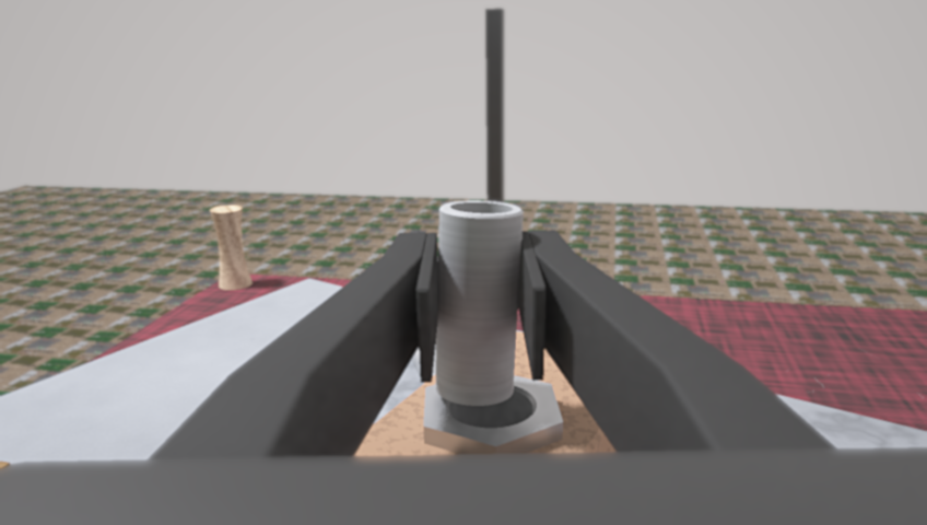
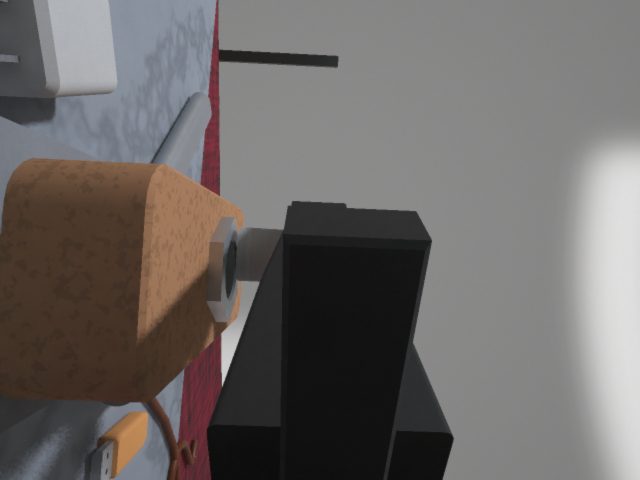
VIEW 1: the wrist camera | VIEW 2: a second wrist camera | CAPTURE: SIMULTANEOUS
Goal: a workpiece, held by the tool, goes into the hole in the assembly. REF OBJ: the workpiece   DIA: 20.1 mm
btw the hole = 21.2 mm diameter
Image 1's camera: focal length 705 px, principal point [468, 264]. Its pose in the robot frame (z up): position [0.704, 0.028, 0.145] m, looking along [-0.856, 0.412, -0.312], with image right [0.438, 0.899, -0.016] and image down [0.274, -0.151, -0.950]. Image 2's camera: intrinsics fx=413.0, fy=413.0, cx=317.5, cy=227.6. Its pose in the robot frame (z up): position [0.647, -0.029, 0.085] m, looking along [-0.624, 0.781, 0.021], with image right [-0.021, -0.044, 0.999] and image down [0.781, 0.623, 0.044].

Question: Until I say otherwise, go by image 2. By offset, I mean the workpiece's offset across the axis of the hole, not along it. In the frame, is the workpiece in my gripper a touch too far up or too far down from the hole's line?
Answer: up

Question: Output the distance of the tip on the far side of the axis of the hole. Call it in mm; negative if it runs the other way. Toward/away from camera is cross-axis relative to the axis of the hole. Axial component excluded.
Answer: 2

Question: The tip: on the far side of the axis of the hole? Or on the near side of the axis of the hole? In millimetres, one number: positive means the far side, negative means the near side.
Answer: 2

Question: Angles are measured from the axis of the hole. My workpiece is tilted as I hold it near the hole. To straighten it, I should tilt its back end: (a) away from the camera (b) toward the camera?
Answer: b

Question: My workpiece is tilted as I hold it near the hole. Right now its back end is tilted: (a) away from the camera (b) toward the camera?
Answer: a
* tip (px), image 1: [474, 388]
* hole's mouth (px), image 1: [490, 403]
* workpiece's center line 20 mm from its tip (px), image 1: [477, 314]
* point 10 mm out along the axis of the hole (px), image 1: [490, 367]
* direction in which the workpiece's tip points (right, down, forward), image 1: [-0.03, 0.97, 0.26]
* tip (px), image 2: [239, 253]
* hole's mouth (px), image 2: [231, 269]
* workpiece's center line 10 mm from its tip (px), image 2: [266, 255]
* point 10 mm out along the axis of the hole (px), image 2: [259, 270]
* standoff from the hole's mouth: 2 mm
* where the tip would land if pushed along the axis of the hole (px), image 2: [233, 253]
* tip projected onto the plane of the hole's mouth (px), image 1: [474, 395]

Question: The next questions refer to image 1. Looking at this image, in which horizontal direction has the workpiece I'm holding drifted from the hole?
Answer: To the left.
